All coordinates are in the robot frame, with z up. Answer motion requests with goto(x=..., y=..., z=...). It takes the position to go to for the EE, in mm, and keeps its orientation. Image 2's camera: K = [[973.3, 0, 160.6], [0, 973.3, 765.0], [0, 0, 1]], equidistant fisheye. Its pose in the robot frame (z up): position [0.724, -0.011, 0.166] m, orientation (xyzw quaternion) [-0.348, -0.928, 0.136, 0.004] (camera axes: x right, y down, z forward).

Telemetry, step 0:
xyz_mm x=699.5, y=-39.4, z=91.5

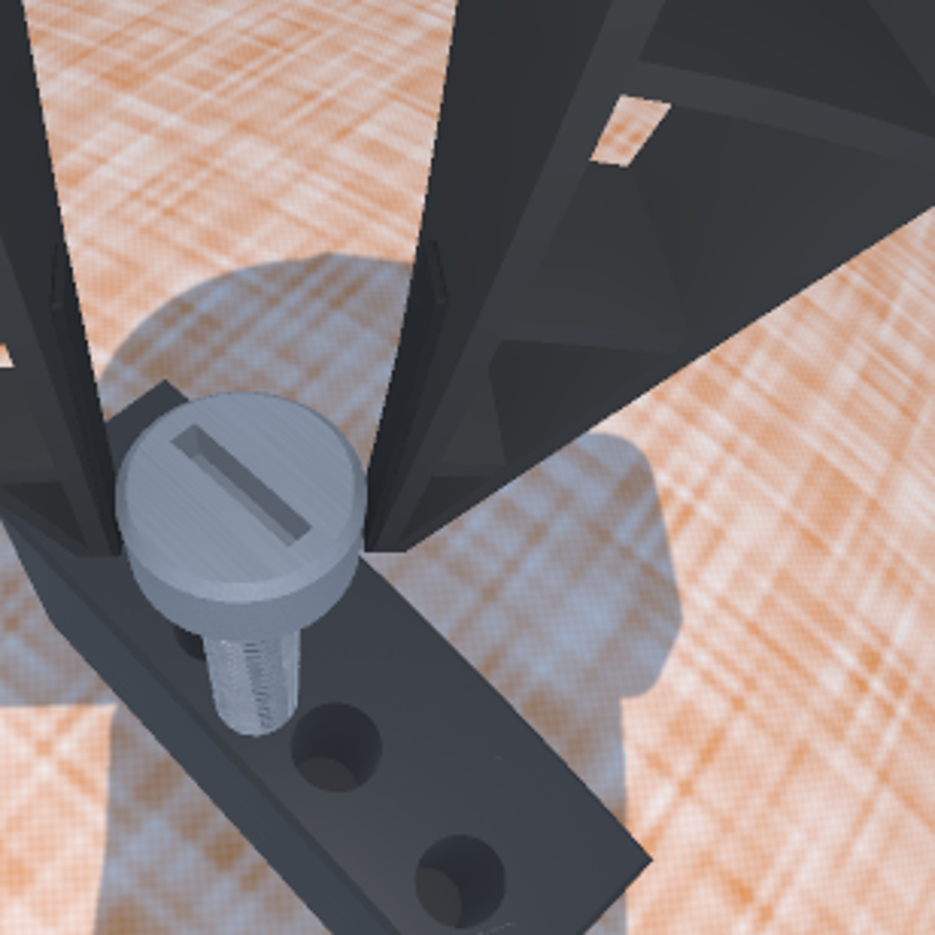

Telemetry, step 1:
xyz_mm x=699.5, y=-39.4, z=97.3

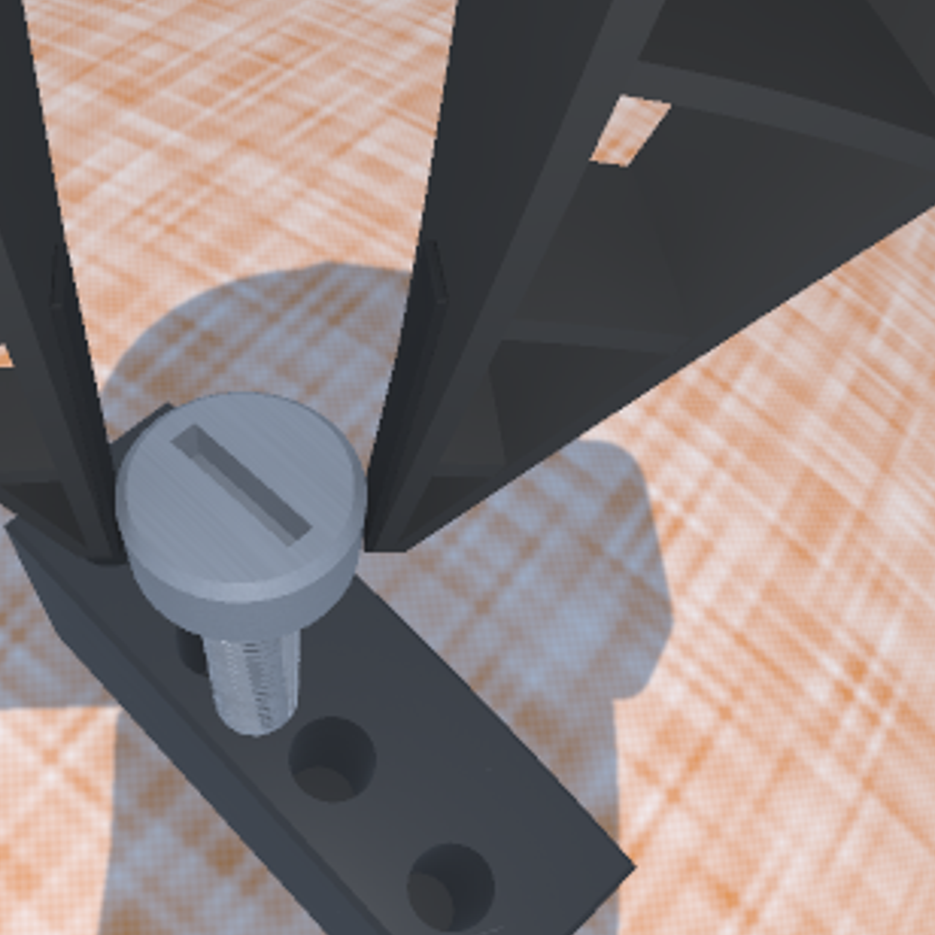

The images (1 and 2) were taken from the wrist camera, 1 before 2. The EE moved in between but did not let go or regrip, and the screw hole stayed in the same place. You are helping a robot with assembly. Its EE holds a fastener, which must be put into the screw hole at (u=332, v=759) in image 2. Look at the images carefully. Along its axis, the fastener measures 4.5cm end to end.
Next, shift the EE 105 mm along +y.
goto(x=699.5, y=65.6, z=97.3)

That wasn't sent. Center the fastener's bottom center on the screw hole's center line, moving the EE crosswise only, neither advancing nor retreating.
goto(x=694.4, y=-30.0, z=97.3)

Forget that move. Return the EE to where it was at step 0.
goto(x=699.5, y=-39.4, z=91.5)
